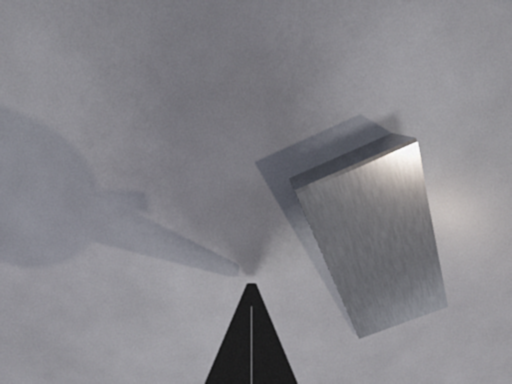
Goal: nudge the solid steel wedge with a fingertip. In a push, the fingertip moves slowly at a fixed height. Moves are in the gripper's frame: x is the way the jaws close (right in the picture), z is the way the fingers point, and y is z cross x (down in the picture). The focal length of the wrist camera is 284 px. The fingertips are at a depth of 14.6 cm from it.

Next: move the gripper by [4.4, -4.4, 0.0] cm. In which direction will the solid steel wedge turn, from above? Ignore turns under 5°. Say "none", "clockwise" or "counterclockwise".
clockwise

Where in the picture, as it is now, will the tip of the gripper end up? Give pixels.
[344, 208]

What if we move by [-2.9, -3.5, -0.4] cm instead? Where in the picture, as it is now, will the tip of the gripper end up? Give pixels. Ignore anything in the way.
[188, 228]

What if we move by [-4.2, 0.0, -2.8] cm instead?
[150, 330]
